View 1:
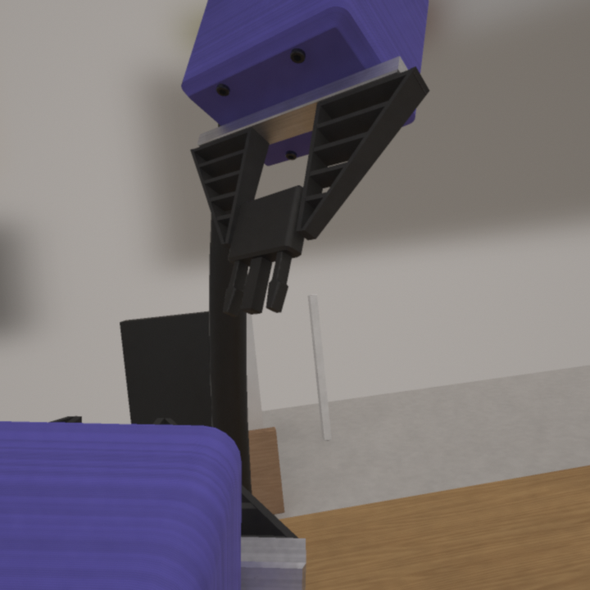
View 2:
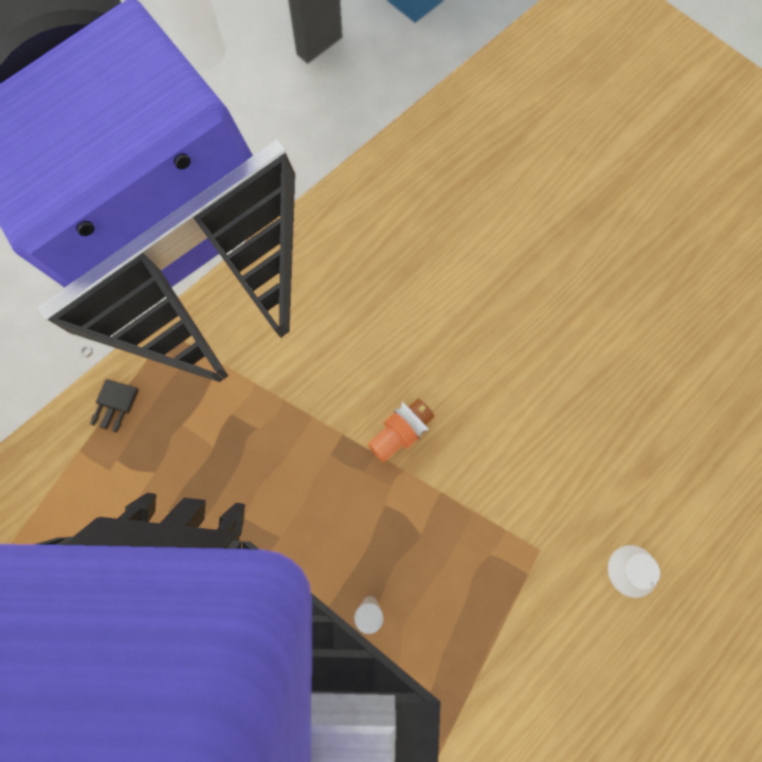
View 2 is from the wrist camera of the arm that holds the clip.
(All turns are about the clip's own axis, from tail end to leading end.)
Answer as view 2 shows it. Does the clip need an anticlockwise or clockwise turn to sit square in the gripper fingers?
anticlockwise
